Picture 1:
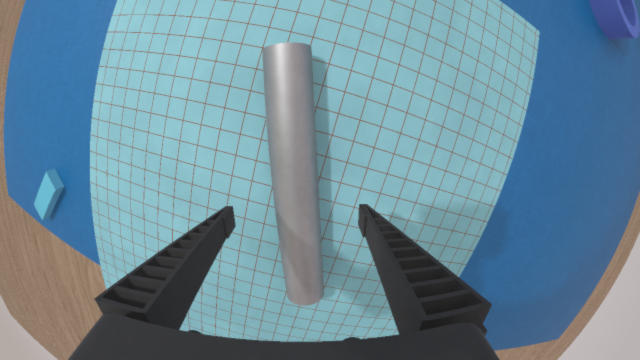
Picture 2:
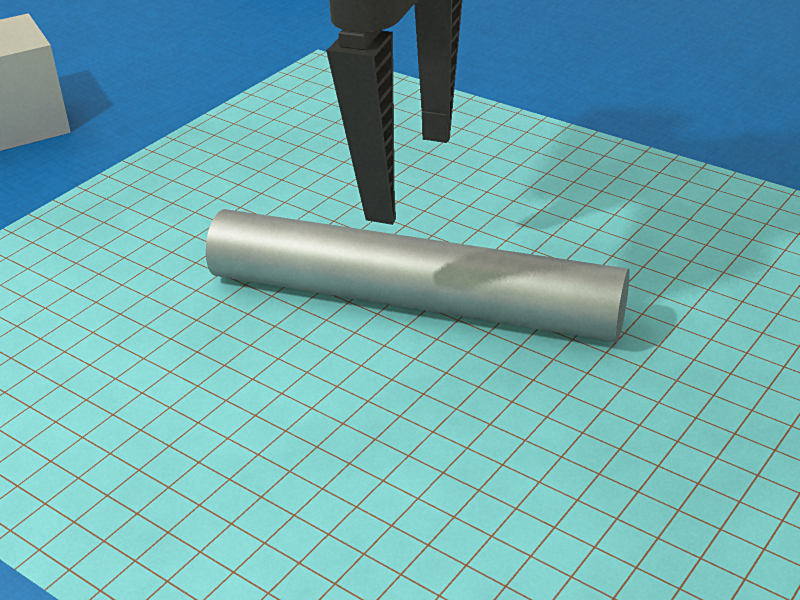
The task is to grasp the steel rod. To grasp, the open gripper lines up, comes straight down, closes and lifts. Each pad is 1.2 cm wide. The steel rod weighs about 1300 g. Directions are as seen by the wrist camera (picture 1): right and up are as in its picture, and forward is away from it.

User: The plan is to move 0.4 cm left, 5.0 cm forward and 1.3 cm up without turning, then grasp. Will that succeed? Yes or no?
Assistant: Yes
